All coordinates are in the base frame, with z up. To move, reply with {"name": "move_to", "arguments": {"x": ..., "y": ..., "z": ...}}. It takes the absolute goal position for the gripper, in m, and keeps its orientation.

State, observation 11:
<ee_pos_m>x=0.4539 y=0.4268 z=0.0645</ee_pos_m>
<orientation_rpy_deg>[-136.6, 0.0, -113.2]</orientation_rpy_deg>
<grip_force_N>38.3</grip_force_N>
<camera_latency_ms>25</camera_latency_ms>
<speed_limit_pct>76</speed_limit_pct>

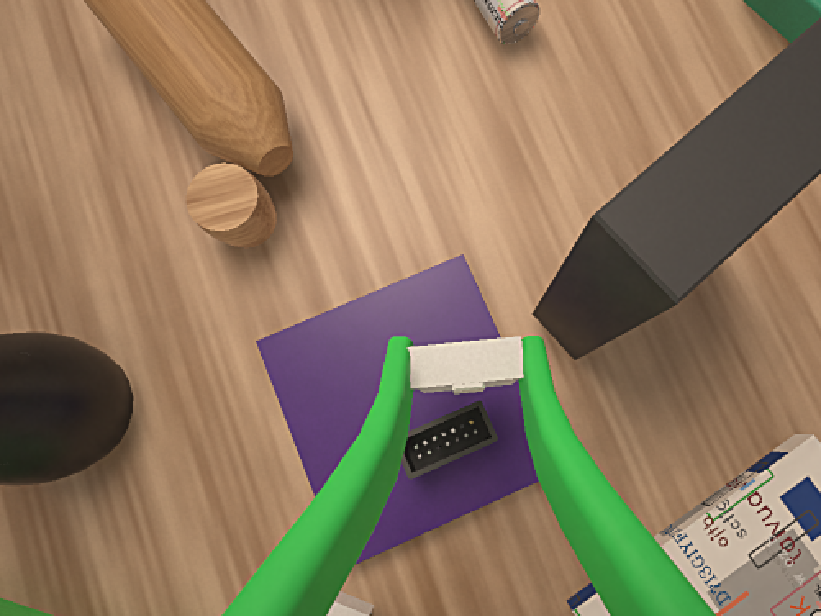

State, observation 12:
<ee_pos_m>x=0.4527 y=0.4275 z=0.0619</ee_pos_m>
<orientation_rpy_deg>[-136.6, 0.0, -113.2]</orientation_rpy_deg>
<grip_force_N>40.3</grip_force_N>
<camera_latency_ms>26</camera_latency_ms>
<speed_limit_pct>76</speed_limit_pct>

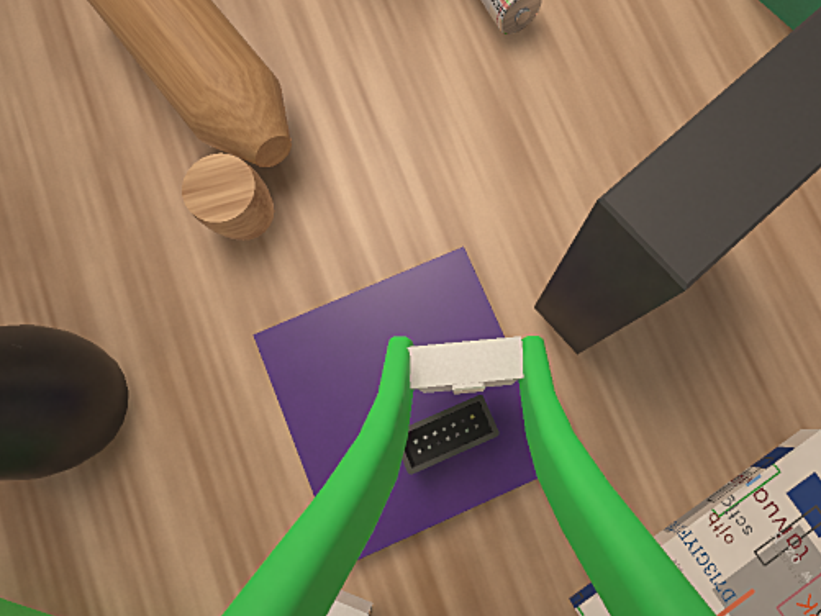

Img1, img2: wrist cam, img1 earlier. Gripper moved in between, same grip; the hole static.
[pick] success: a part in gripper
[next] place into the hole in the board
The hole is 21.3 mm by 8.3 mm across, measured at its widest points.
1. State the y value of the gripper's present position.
0.4275 m
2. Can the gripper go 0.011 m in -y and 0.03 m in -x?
{"name": "move_to", "arguments": {"x": 0.4227, "y": 0.4165, "z": 0.0619}}
